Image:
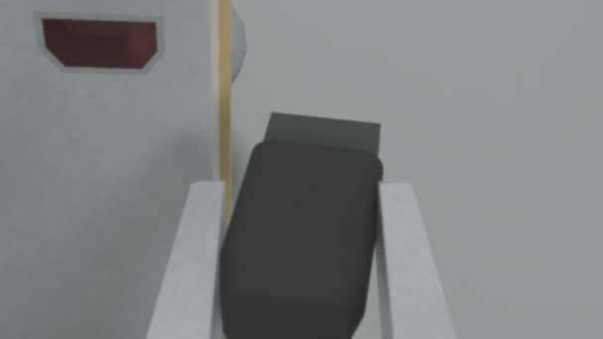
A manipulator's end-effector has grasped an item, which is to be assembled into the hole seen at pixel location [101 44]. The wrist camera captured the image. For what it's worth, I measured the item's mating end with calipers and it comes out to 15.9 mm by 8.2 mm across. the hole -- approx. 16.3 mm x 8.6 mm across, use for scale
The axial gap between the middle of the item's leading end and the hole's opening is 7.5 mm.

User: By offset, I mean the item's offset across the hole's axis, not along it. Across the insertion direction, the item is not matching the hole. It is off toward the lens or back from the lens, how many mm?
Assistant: Back from the lens, 6.8 mm.
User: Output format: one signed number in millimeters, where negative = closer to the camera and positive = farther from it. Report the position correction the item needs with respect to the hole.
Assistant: -6.8
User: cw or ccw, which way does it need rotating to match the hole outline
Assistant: cw
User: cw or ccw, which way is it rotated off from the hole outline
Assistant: ccw
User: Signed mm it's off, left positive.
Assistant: -33.9 mm
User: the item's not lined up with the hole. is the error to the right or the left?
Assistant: to the right
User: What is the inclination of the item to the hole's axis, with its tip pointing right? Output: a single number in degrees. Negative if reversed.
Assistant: 9
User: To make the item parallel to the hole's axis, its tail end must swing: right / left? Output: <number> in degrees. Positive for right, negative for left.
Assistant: 9
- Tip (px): (325, 138)
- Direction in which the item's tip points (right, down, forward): [0.16, -0.59, 0.79]
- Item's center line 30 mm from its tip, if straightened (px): (330, 298)
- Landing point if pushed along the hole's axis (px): (324, 106)
